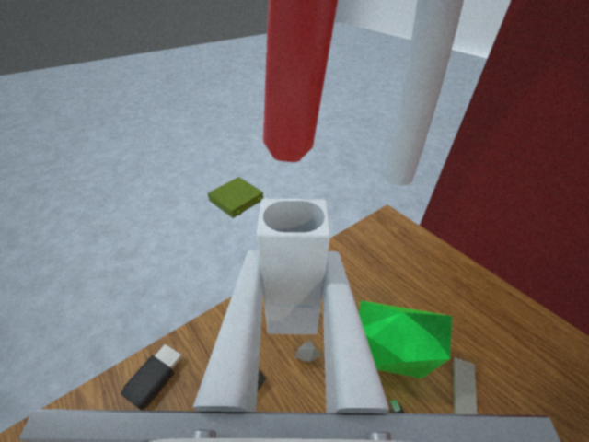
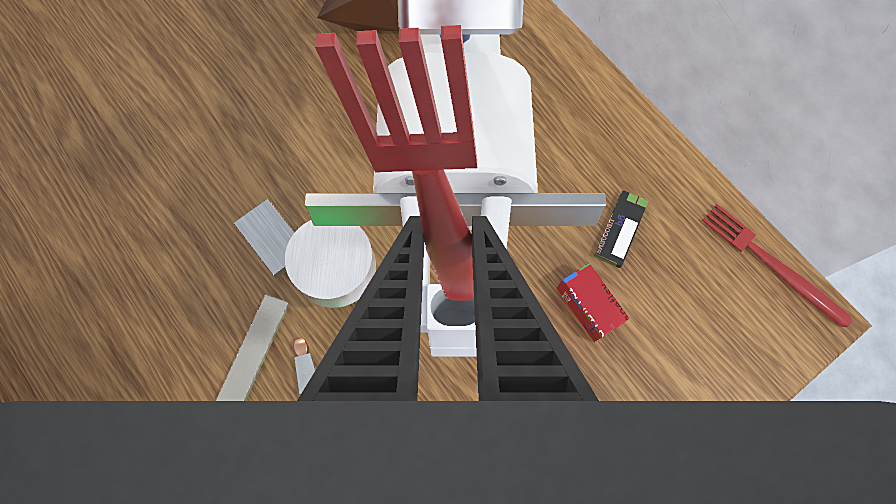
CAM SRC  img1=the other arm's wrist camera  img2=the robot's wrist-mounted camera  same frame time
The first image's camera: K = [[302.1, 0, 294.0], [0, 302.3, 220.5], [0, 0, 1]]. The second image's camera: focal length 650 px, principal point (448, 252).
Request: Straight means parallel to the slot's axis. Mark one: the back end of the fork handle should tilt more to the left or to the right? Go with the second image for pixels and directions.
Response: right
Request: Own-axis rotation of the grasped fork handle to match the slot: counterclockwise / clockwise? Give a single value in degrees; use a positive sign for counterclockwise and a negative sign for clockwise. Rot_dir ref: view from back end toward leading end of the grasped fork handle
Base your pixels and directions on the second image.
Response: 0.0
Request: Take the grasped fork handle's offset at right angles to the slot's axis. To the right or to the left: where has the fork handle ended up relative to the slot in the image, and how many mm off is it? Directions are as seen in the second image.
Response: To the right, 2 mm
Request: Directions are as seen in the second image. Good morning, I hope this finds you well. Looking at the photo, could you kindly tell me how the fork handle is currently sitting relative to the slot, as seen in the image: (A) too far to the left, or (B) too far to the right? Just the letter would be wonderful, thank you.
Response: B
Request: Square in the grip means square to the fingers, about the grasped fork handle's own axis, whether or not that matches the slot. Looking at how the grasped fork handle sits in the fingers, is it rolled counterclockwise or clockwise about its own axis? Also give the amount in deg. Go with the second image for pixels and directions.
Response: 0.0°
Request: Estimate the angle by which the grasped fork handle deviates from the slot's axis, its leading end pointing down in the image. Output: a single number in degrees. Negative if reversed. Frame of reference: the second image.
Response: -0.2
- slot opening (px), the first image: (293, 215)
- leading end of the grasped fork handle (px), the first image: (286, 156)
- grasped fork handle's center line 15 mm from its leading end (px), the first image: (293, 95)
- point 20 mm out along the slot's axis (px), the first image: (294, 156)
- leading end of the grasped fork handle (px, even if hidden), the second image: (463, 291)
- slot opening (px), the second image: (456, 306)
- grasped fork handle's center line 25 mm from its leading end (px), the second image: (457, 269)
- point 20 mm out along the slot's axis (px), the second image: (457, 291)
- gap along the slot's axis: 20 mm
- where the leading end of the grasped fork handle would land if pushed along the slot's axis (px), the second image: (462, 306)
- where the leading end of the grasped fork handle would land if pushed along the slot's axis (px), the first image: (287, 216)
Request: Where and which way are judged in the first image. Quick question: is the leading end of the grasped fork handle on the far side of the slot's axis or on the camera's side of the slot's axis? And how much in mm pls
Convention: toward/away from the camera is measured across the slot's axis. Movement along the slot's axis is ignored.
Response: 0 mm
